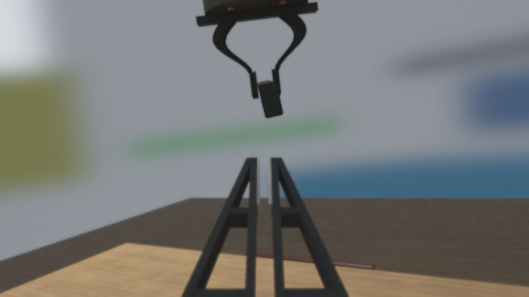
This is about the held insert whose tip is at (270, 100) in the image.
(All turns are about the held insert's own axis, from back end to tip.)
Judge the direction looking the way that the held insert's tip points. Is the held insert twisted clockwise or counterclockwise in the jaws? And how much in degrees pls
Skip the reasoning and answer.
Clockwise, 5.9 degrees
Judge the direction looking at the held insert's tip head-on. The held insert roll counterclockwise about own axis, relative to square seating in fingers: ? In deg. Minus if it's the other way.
+5.9
